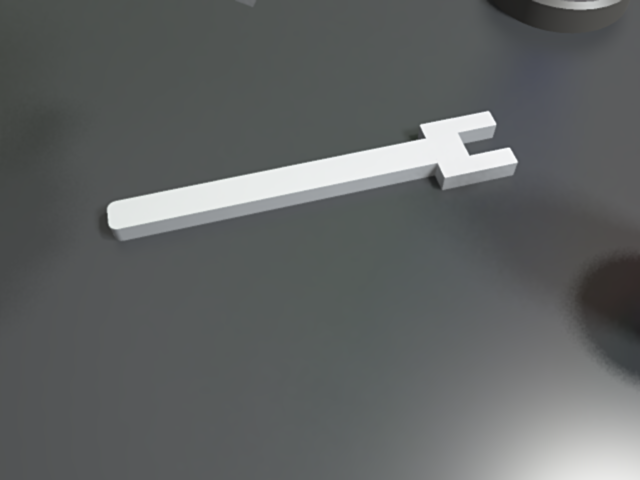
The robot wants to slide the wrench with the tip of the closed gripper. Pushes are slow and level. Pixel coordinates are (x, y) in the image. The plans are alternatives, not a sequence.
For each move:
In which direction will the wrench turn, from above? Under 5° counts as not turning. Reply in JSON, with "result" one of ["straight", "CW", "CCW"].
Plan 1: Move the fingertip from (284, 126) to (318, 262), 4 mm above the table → {"result": "CCW"}
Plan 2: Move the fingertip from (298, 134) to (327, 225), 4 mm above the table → {"result": "CCW"}
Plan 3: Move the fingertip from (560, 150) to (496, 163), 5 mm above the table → {"result": "straight"}
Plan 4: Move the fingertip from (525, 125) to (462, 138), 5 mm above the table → {"result": "straight"}
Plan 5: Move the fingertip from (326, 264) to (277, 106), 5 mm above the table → {"result": "CW"}
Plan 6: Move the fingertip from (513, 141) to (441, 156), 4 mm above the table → {"result": "straight"}
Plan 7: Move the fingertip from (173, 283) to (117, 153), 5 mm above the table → {"result": "CW"}
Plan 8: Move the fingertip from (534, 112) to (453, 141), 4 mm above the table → {"result": "straight"}
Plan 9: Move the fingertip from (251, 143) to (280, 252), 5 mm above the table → {"result": "CCW"}
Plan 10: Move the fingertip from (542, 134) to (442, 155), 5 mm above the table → {"result": "straight"}
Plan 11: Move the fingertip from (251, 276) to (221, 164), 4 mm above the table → {"result": "CW"}
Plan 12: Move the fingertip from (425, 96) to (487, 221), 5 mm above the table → {"result": "CW"}
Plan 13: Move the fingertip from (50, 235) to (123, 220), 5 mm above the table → {"result": "straight"}
